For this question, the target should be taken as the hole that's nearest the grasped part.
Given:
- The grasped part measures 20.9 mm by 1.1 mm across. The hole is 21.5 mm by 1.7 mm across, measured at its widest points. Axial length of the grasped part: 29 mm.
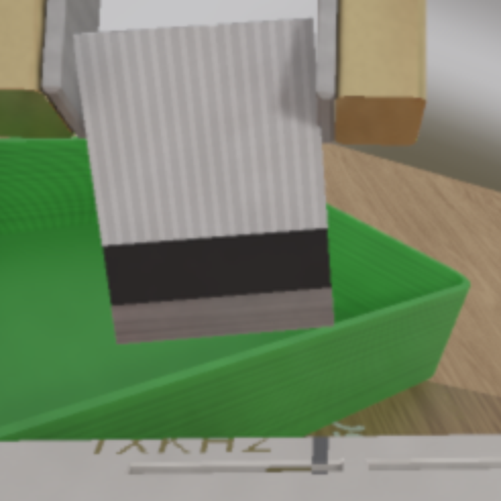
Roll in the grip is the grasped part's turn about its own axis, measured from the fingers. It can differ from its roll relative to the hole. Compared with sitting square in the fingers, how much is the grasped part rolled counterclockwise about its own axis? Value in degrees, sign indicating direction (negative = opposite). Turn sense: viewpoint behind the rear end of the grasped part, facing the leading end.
+4
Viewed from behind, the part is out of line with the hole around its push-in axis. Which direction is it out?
Counterclockwise
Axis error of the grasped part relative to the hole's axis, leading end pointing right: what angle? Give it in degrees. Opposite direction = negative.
+3
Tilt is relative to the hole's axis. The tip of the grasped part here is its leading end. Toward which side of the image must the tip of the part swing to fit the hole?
Left
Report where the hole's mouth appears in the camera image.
(235, 466)
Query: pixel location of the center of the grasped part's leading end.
(226, 333)
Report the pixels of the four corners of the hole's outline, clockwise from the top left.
(130, 464), (341, 461), (341, 469), (128, 472)
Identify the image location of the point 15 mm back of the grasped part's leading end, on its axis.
(210, 183)
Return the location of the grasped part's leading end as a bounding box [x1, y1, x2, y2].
[116, 321, 334, 344]
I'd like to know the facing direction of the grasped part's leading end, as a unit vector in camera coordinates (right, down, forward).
[0.05, 0.93, 0.36]
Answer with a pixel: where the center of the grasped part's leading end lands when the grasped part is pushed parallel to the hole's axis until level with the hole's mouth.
(233, 467)
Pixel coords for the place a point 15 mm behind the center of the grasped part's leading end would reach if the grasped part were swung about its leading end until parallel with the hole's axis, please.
(218, 183)
